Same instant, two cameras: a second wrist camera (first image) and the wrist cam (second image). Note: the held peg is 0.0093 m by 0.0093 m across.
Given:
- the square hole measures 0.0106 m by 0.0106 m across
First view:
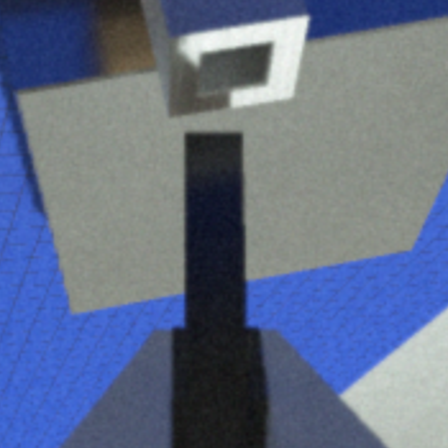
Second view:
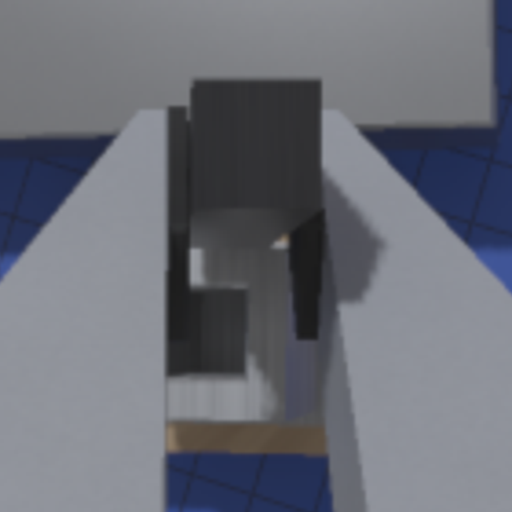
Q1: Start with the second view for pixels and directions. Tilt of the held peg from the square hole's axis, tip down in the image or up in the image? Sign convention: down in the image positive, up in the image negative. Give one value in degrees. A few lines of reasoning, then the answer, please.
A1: Tip at (227, 208)
50 mm back along its center line: (243, 174)
If it were straight, that would be at (126, 167)
The difference has a component of 7.6 px down in the image
At about 11.51 px/mm, that's 7.6 / 11.51 = 0.7 mm
Its rear end leans asin(0.7 / 50) = 1° that way, so its tip points up in the image
Final answer: -1
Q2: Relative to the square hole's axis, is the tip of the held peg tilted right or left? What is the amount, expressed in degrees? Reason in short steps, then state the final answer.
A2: Tip at (227, 208)
50 mm back along its center line: (243, 174)
If it were straight, that would be at (126, 167)
The difference has a component of 114.2 px right
At about 11.33 px/mm, that's 114.2 / 11.33 = 10.1 mm
Its rear end leans asin(10.1 / 50) = 12° that way, so its tip points left
Final answer: Left, 12 degrees
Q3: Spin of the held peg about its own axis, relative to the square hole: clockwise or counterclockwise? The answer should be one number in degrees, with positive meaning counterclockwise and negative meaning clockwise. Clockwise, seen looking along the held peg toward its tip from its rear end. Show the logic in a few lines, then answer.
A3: Across its tip, its midline runs from (186, 208) to (267, 208)
Matched to the square hole, that would run from (186, 208) to (267, 209)
So it's rolled about 1° counterclockwise
Final answer: 1
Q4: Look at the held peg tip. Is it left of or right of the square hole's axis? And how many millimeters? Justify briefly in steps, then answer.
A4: Tip at (227, 208), square hole at (200, 332)
Gap along the axis ≈ 4.1 mm
Pushed straight in, it lands at (233, 211)
Its miss has a component of 32.3 px right
Scale that way ≈ 8.39 px/mm
Offset = 32.3 / 8.39 = 3.8 mm
Final answer: Right, 3.8 mm
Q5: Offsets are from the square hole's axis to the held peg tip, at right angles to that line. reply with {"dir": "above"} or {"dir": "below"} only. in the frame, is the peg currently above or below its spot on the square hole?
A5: {"dir": "above"}
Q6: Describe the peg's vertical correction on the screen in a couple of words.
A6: Move it down
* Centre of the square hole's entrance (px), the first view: (234, 69)
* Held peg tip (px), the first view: (212, 147)
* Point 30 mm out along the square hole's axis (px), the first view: (281, 247)
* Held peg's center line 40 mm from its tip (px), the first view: (215, 381)
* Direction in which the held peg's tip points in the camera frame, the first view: [-0.01, -0.95, 0.32]
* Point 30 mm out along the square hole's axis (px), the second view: (144, 332)
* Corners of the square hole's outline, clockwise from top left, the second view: (157, 287), (245, 287), (244, 378), (156, 377)
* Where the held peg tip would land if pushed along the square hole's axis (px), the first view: (207, 125)
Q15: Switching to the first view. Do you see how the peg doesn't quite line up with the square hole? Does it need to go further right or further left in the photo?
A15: It needs to go further right.
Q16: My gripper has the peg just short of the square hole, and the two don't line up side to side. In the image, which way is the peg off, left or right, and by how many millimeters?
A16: Left, 6.3 mm
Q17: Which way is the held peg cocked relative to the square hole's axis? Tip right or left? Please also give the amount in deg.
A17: Right, 11 degrees
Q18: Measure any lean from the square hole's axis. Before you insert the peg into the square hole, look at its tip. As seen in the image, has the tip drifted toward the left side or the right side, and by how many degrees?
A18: The right side, 11 degrees
